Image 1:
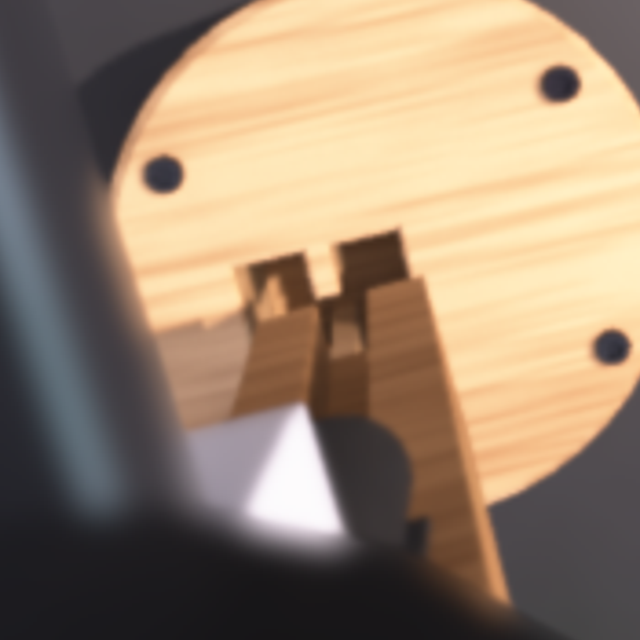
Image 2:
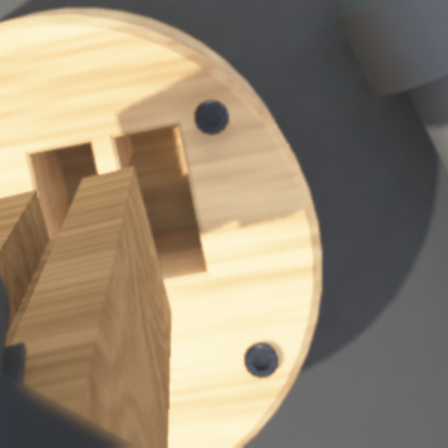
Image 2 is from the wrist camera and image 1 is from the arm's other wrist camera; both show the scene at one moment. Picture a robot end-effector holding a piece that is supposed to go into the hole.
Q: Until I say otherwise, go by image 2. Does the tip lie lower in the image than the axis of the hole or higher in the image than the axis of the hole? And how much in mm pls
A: Lower, 1 mm

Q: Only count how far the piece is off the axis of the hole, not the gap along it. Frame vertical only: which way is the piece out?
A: Toward the bottom

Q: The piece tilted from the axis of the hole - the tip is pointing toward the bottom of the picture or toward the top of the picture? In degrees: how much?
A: Up, 1°

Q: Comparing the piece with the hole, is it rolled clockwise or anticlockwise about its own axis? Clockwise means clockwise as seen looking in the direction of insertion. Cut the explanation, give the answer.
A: Anticlockwise

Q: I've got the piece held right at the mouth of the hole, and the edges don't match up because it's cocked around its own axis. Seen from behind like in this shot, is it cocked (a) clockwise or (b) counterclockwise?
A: b

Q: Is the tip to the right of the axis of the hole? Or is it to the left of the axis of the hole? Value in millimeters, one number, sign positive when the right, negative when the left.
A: -5

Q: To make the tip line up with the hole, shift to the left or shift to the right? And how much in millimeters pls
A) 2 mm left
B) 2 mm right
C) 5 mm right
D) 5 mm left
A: C

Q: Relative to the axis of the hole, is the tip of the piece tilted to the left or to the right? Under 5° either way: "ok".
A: ok

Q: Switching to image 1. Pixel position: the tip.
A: (364, 376)

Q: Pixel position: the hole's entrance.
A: (335, 328)

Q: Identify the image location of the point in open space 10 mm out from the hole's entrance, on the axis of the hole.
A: (334, 347)

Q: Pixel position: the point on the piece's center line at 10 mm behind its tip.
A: (364, 399)

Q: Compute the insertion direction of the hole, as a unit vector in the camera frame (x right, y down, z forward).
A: [-0.09, -0.23, 0.97]

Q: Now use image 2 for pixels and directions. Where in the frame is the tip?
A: (78, 256)

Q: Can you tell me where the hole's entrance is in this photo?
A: (118, 213)

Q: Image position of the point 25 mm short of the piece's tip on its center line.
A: (62, 306)

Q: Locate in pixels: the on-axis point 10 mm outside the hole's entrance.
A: (114, 225)

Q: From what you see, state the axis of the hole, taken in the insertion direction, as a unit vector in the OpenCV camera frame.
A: [0.12, -0.11, 0.99]

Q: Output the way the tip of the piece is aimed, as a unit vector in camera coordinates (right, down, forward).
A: [0.11, -0.13, 0.98]

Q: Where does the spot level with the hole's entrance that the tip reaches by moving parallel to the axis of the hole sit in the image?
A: (93, 218)

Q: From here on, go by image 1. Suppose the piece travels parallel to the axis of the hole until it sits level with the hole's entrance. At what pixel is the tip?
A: (363, 320)

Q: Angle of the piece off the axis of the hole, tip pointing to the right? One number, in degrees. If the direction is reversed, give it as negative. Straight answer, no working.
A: 0
